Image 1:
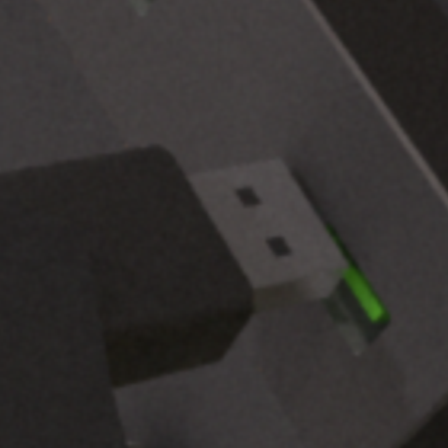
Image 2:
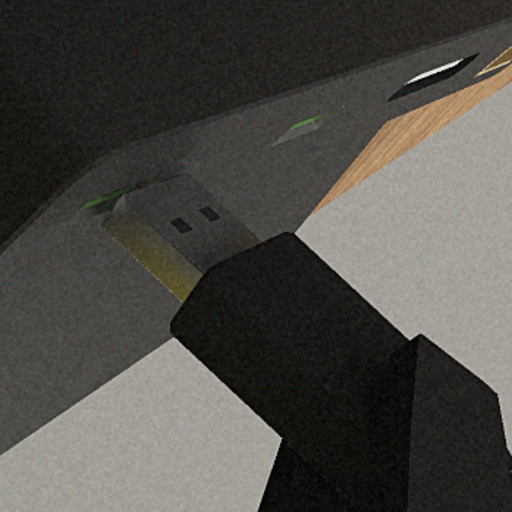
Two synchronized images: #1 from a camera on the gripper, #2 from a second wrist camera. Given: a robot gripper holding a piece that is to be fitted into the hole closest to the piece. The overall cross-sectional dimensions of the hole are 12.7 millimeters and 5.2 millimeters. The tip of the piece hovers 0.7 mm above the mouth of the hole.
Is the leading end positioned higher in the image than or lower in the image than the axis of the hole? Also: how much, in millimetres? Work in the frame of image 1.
higher, 4.6 mm
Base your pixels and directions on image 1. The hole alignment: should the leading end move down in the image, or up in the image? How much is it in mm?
down, 4.6 mm
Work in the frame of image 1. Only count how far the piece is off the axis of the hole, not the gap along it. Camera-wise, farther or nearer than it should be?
Farther
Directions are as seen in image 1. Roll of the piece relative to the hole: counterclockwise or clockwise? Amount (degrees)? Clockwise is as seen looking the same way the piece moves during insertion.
clockwise, 1.4°
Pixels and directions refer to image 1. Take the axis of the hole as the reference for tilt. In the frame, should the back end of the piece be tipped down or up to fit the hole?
up
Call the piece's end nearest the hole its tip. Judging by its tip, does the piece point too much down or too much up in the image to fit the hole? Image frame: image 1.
up
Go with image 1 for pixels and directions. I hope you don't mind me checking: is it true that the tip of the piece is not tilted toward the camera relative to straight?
No
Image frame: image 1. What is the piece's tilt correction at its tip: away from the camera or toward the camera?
The tip needs 9.8° away from the camera.
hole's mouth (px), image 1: (336, 279)
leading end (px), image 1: (305, 226)
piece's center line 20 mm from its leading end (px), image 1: (110, 269)
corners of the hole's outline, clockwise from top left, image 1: (316, 202), (393, 319), (356, 357), (282, 241)
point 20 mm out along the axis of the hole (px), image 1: (165, 289)
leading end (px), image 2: (144, 197)
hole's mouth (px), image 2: (113, 200)
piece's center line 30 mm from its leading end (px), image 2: (359, 397)
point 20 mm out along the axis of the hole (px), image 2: (237, 364)
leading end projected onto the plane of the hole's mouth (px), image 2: (140, 192)
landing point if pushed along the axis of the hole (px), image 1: (310, 226)
